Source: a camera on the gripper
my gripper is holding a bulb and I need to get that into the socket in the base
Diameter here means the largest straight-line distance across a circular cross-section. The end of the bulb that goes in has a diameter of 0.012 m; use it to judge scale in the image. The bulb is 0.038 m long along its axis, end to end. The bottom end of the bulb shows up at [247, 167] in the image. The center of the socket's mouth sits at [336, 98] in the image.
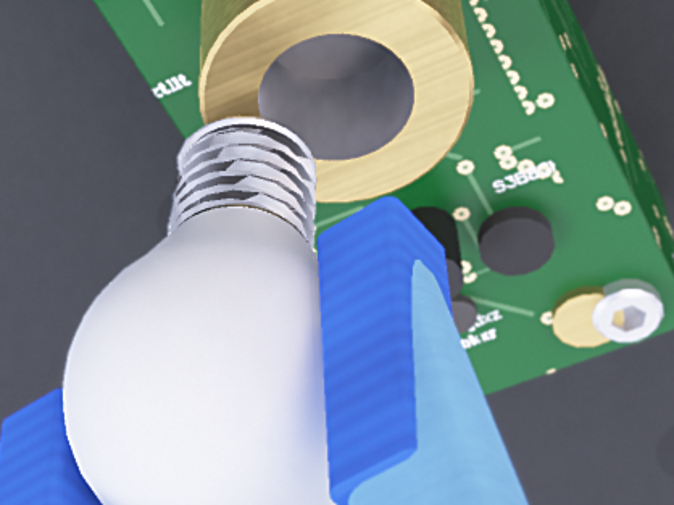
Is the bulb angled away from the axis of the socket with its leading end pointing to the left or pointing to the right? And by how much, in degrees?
3.9° right
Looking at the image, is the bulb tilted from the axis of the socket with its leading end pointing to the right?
yes
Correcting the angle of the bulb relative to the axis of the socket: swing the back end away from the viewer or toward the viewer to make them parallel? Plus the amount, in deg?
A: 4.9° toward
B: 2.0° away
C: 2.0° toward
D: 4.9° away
C
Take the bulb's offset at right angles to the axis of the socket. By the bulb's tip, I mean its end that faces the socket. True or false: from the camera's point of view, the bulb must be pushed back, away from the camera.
False
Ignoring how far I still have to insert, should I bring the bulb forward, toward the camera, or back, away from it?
I should bring it forward.
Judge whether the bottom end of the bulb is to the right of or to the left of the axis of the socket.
left
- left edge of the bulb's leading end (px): [179, 166]
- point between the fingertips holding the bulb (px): [214, 338]
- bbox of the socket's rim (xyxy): [258, 33, 414, 160]
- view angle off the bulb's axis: 40.1°
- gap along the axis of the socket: 1.8 mm
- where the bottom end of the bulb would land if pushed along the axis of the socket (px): [247, 153]
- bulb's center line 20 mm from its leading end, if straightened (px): [248, 328]
